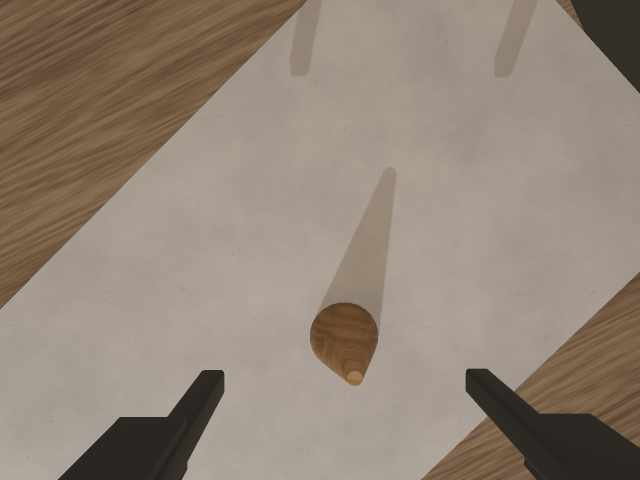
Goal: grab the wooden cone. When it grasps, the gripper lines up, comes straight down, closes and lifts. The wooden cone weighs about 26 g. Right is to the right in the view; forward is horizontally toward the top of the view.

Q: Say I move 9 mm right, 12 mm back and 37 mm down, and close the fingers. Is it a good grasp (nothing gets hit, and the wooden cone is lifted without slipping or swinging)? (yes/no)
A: yes

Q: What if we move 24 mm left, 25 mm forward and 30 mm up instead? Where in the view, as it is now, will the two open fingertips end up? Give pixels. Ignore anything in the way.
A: [126, 345] and [430, 344]

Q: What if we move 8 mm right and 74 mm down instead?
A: [268, 327] and [427, 327]

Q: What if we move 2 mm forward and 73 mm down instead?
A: [254, 325] and [415, 325]

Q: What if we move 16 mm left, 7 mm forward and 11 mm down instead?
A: [195, 354] and [418, 353]
